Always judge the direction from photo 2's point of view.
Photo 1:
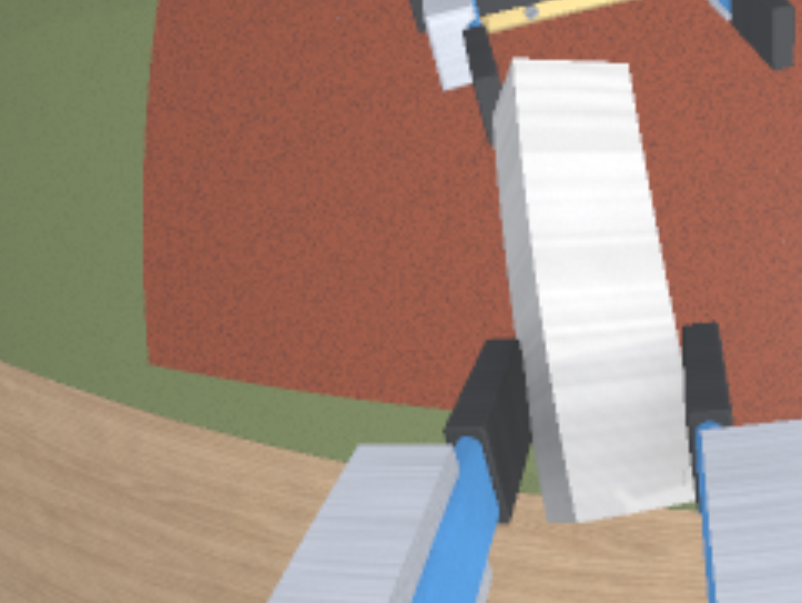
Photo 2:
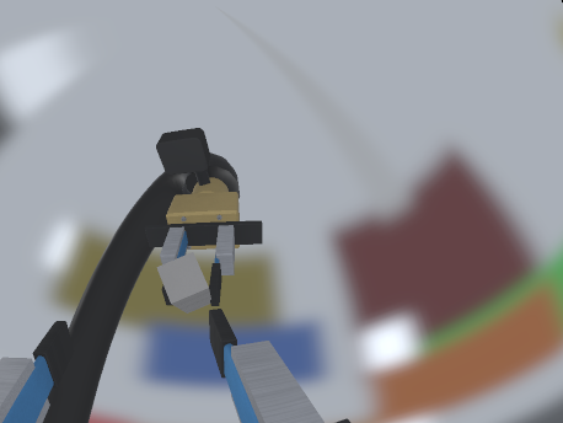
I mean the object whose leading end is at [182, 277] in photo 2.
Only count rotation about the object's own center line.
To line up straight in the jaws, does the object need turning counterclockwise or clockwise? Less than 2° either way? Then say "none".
clockwise
